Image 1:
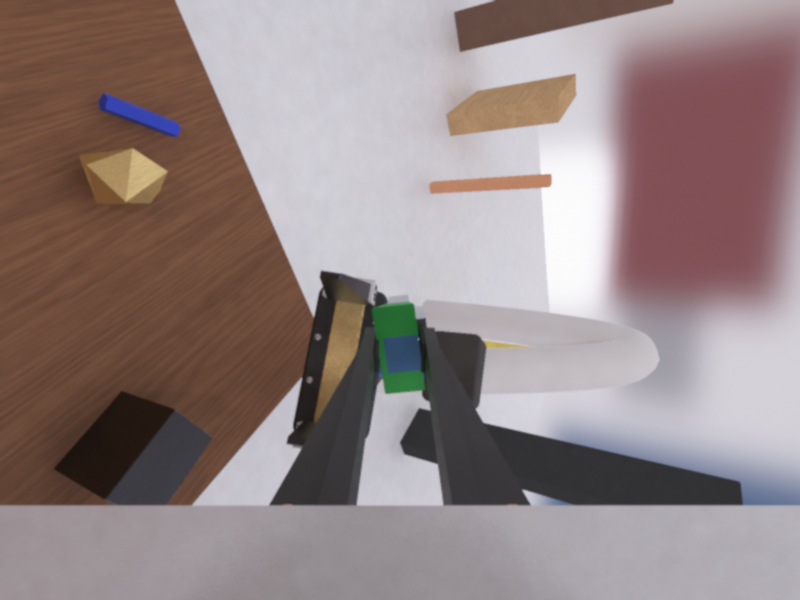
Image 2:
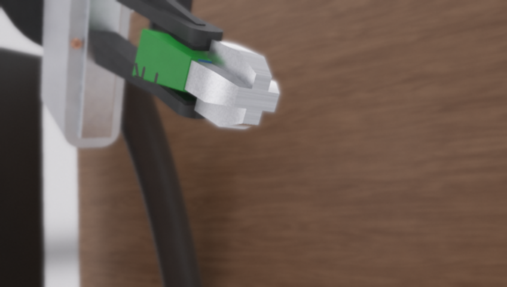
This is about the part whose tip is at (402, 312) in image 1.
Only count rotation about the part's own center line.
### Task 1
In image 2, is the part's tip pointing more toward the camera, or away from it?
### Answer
toward
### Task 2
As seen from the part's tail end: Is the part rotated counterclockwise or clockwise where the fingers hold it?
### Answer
counterclockwise
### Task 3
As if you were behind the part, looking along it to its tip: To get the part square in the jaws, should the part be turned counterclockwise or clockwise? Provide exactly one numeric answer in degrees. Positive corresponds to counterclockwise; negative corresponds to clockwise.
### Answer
-7.4
